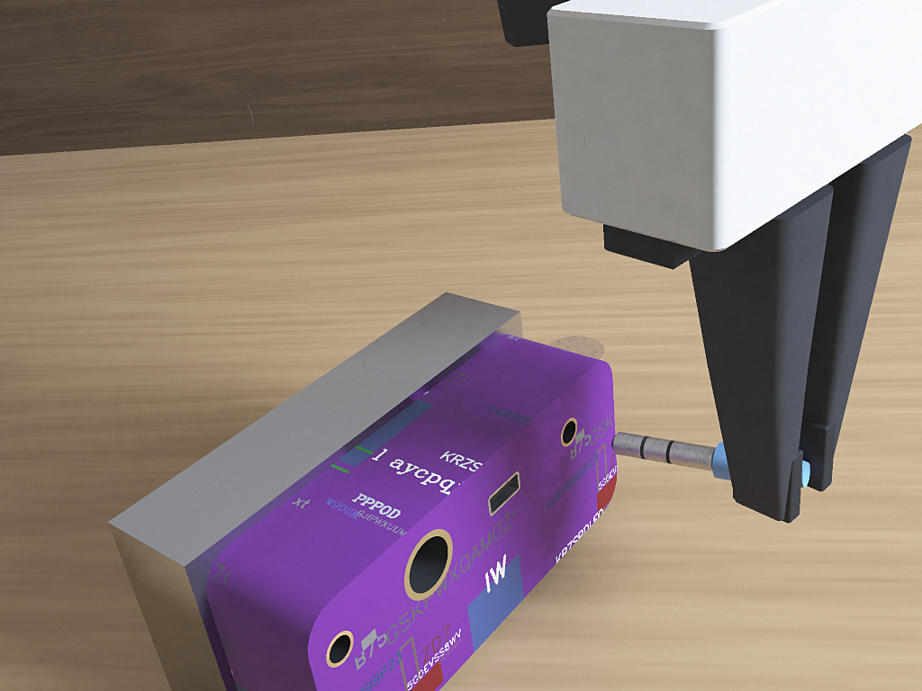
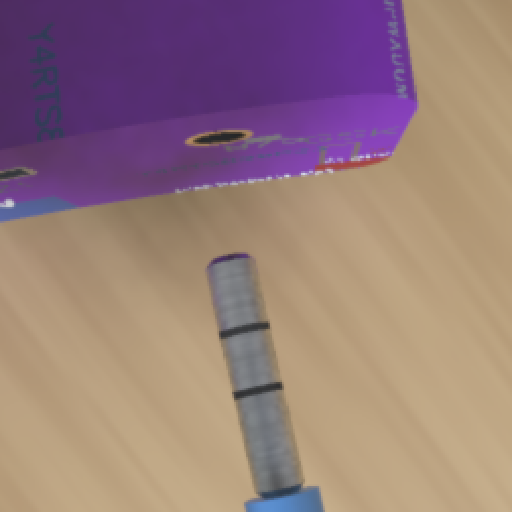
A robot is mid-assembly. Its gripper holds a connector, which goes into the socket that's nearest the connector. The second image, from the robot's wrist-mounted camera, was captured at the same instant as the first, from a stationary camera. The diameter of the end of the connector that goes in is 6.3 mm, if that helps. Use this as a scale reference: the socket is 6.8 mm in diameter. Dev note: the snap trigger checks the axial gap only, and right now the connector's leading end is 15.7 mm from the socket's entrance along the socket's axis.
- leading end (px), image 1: [615, 442]
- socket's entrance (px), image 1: [569, 432]
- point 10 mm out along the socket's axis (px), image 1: [598, 442]
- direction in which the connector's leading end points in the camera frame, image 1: [-0.82, -0.10, 0.56]
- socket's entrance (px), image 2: [219, 137]
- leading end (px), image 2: [228, 257]
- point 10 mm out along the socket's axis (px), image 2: [228, 214]
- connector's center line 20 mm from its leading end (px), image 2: [263, 414]
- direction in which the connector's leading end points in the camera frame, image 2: [-0.22, -0.97, -0.05]
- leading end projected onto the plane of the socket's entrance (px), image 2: [213, 135]
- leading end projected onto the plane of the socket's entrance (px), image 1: [567, 426]

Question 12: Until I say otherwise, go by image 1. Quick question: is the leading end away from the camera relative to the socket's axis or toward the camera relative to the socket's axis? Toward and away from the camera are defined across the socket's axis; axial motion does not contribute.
toward

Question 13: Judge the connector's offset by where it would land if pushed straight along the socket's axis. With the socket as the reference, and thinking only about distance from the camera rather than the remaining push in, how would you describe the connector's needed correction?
Further from the camera

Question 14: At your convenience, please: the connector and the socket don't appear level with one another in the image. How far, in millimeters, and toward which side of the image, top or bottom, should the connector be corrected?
Toward the bottom, 1 mm

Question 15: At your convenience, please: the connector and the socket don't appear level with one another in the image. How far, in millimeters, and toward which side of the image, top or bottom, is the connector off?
Toward the top, 1 mm

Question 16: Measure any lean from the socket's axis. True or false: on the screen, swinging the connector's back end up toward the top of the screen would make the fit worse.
True

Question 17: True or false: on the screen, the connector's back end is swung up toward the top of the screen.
True
